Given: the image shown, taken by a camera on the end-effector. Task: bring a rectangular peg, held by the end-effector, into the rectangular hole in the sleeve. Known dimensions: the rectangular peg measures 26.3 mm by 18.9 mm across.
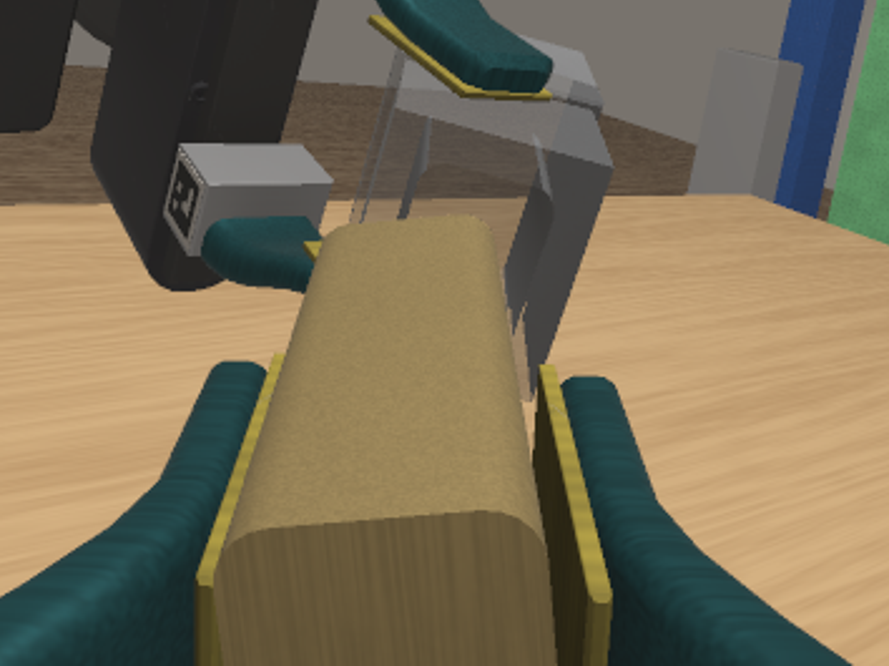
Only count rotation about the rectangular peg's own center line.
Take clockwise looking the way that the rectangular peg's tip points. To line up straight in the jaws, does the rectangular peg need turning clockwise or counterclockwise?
Clockwise
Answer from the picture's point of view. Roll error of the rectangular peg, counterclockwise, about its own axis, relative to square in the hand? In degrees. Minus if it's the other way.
7.9
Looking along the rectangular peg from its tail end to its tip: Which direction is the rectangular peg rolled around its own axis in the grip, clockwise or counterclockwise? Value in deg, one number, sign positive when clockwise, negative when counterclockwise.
-7.9
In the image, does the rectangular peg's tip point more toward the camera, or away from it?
Away
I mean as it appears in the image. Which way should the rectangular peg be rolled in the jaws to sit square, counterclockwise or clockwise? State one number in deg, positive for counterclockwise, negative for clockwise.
-7.9
